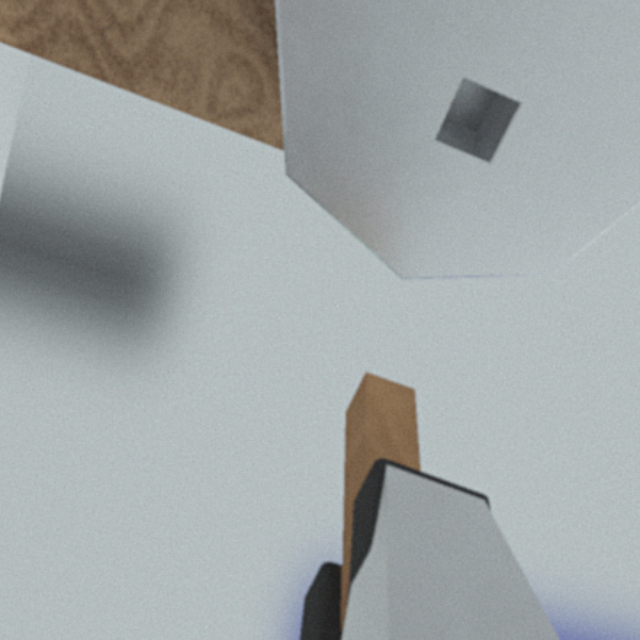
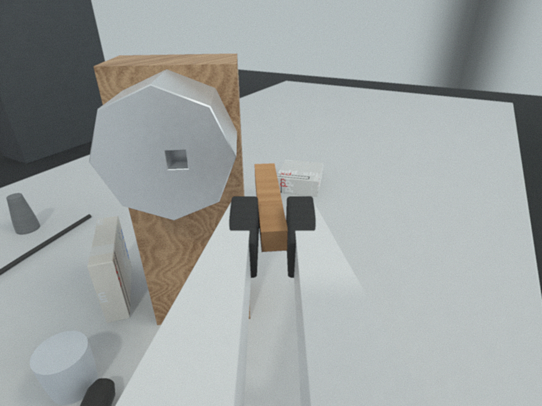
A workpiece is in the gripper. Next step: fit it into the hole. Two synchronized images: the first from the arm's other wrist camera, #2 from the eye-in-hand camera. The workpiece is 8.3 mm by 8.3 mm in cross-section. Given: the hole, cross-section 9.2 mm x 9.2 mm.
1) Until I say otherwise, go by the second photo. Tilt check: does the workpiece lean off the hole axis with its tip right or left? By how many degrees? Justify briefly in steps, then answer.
Tip at (264, 172)
30 mm back along its center line: (270, 214)
If it were straight, that would be at (269, 208)
The difference has a component of 2.0 px right
At about 2.85 px/mm, that's 2.0 / 2.85 = 0.7 mm
Its back end leans asin(0.7 / 30) = 1° that way, so its tip points left
Final answer: Left, 1 degree

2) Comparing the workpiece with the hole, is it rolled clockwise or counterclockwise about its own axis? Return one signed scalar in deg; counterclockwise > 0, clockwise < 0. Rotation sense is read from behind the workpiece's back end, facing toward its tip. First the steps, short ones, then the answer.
Across its tip, its midline runs from (254, 172) to (274, 172)
Matched to the hole, that would run from (254, 172) to (274, 172)
So it's rolled about 0°
Final answer: 0

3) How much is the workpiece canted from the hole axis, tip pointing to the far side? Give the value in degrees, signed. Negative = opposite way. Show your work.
Tip at (264, 172)
30 mm back along its center line: (270, 214)
If it were straight, that would be at (269, 208)
The difference has a component of 6.2 px to the far side
At about 2.51 px/mm, that's 6.2 / 2.51 = 2.5 mm
Its back end leans asin(2.5 / 30) = 5° that way, so its tip points to the near side
Final answer: -5

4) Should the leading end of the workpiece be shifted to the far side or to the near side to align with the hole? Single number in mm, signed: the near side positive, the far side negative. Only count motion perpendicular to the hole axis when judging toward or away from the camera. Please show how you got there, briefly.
The second photo: tip at (264, 172), hole at (176, 159)
The first photo: tip at (379, 400), hole at (477, 122)
Let g be the gap along the axis, d the offset away from the second photo's camera, and s the offset to the right in the second photo
s ≈ 38.0 mm
In the second photo it looks -9.1 mm out along the axis: 0.41 g + 0.87 d - 0.25 s = -9.1
In the first photo it looks 29.6 mm out along the axis: 0.42 g - 0.8 d + 0.44 s = 29.6
Solving: g = 16.6 mm, d = -7.4 mm
Final answer: -7.4
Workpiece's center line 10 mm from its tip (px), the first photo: (380, 440)
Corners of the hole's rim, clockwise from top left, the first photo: (463, 78), (520, 104), (490, 163), (434, 140)
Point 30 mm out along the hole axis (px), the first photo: (519, 225)
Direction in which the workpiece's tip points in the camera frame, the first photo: [-0.02, -0.71, 0.71]
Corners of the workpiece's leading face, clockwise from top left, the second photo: (254, 163), (274, 163), (274, 180), (254, 181)
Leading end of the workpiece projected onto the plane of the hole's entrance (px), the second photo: (262, 157)
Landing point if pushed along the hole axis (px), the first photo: (370, 338)

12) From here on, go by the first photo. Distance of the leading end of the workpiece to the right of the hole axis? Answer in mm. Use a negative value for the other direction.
-24.1

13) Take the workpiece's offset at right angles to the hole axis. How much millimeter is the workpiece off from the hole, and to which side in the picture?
24.1 mm to the left

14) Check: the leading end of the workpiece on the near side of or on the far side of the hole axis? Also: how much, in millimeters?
Far side, 30.4 mm

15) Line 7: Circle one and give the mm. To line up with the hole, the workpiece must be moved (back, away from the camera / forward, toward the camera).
Forward, toward the camera, 30.4 mm
